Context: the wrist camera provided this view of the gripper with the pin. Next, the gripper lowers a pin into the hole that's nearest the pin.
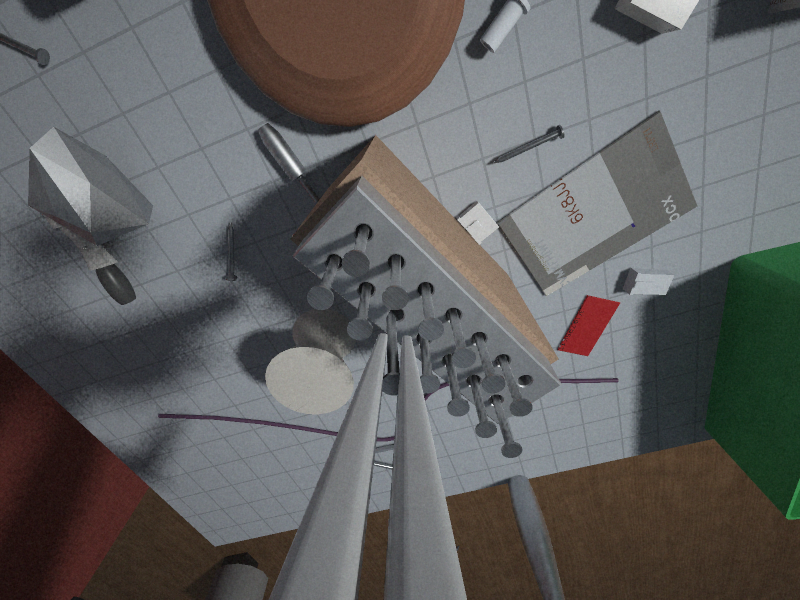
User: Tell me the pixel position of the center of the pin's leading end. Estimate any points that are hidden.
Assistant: [390, 311]

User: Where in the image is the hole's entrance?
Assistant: [396, 315]

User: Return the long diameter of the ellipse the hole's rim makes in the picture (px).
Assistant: 15 px

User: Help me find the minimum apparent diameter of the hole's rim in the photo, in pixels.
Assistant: 13 px

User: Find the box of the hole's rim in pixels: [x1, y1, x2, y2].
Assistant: [388, 308, 403, 321]

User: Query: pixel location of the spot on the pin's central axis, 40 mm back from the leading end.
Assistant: [394, 385]

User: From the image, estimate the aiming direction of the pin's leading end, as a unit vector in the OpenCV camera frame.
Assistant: [-0.04, -0.49, 0.87]

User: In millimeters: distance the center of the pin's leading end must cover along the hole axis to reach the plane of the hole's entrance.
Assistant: 1.6 mm

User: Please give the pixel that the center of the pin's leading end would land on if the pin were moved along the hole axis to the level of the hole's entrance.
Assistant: [390, 309]

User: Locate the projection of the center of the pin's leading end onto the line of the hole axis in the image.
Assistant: [396, 317]

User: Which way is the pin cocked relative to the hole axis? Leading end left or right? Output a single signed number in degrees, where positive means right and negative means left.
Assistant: -3

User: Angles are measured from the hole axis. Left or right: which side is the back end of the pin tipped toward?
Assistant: Right

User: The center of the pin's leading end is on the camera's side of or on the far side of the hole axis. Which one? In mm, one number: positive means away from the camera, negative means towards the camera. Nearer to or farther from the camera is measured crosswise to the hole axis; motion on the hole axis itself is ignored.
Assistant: -2.7

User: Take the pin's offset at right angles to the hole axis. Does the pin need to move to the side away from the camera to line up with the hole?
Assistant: Yes
